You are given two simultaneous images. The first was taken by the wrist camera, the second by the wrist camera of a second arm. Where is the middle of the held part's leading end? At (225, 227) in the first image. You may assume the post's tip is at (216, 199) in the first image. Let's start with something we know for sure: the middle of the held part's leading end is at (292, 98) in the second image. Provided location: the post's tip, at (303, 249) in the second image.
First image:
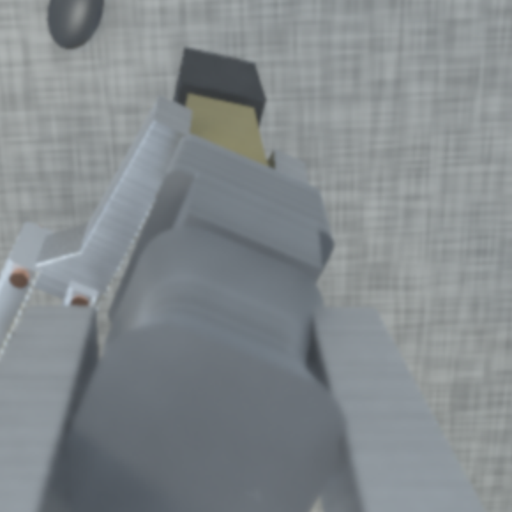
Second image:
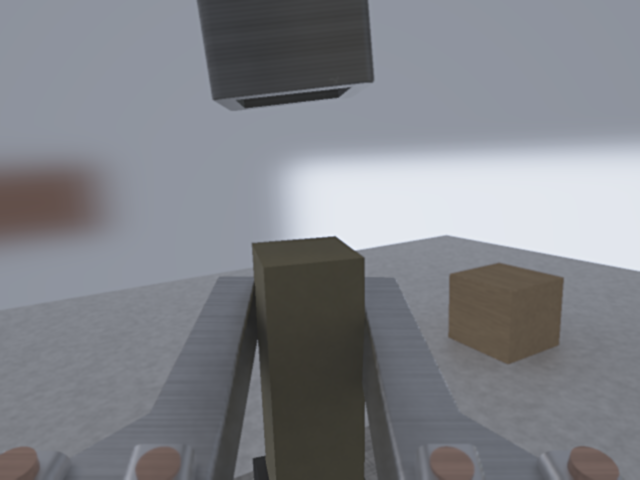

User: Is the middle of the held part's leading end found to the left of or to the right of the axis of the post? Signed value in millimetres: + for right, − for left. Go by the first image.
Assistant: 1.3
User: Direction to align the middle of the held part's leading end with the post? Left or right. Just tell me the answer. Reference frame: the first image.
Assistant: Left
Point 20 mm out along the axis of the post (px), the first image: (218, 236)
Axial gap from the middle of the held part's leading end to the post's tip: 26.8 mm
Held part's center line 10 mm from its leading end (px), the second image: (285, 39)
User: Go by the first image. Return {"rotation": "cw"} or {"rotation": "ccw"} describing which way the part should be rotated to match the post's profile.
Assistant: {"rotation": "ccw"}
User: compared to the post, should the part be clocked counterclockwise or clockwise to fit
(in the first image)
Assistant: counterclockwise
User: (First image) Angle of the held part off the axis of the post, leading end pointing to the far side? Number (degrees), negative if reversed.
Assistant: 4
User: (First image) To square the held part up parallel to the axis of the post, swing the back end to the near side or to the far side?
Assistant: Far side
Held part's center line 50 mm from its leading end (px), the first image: (206, 370)
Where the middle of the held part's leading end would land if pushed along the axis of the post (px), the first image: (221, 177)
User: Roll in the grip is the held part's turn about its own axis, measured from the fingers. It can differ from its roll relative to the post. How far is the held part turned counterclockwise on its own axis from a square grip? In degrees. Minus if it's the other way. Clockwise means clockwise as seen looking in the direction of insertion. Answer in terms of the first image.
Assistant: -23
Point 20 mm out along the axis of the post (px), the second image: (299, 138)
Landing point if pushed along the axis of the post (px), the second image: (298, 243)
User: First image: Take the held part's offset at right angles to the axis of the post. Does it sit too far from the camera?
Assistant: No.
